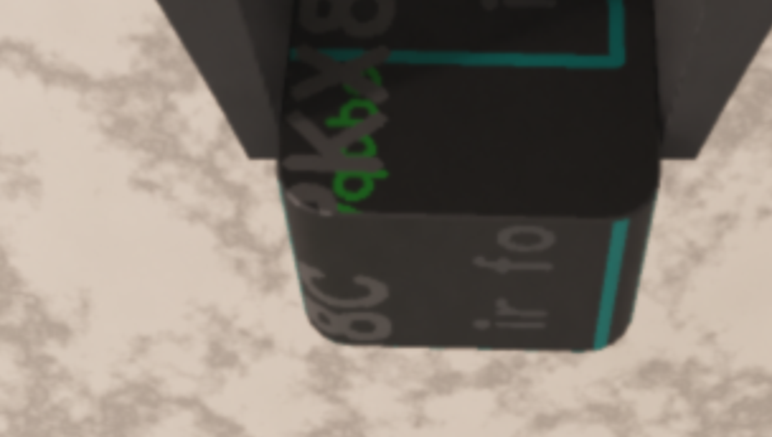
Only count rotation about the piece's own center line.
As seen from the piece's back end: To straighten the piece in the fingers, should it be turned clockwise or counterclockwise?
counterclockwise
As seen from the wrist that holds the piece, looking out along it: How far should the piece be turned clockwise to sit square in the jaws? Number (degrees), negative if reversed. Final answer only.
-2
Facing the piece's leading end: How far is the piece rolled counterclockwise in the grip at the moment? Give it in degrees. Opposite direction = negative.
+2
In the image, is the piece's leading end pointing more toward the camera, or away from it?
away
